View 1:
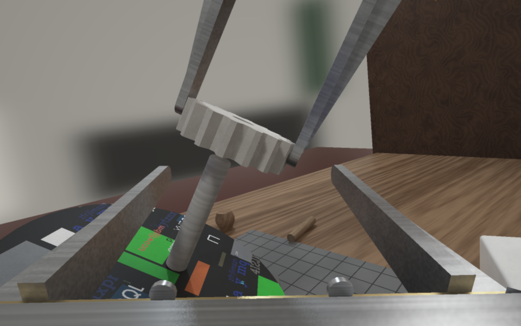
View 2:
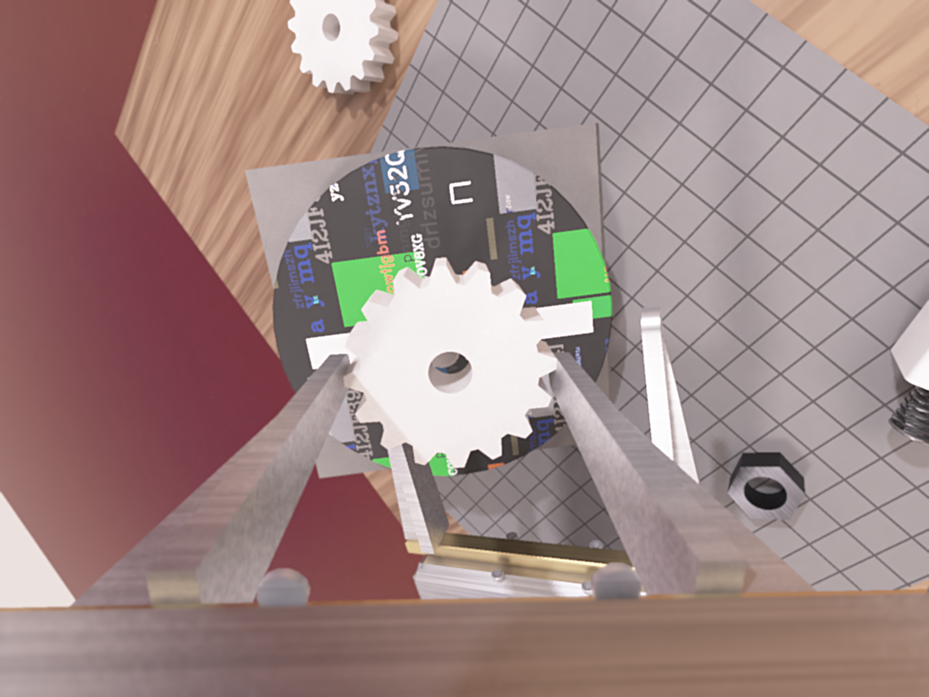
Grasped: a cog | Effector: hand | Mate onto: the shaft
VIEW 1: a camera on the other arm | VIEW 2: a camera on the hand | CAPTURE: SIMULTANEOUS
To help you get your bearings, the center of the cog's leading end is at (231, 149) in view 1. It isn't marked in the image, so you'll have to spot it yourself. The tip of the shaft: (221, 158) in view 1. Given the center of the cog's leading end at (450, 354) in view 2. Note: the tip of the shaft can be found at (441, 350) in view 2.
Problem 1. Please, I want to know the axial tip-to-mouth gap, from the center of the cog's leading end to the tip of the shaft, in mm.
6.3 mm
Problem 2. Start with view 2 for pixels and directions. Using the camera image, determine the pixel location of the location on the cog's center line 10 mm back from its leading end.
(450, 365)
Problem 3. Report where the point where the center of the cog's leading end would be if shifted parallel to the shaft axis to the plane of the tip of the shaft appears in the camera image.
(450, 348)
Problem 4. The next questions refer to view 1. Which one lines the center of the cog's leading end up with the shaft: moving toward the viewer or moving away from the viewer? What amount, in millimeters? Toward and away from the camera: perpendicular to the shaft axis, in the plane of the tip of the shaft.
toward, 0.2 mm
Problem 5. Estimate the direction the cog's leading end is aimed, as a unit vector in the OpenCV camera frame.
[-0.41, 0.90, 0.16]
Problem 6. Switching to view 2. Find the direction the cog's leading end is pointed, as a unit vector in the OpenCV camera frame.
[-0.03, -0.29, 0.96]
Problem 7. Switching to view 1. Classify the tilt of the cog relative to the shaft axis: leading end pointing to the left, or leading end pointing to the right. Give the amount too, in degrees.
0 degrees
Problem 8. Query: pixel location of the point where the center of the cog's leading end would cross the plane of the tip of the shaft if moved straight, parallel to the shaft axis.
(226, 160)
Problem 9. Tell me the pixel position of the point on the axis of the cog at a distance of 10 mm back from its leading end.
(238, 131)
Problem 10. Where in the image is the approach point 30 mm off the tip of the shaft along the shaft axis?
(244, 103)
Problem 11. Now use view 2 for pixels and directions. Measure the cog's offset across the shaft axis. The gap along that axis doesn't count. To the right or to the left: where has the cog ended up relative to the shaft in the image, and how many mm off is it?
To the right, 2.7 mm
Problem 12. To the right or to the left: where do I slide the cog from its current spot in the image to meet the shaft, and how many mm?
To the left, 2.7 mm
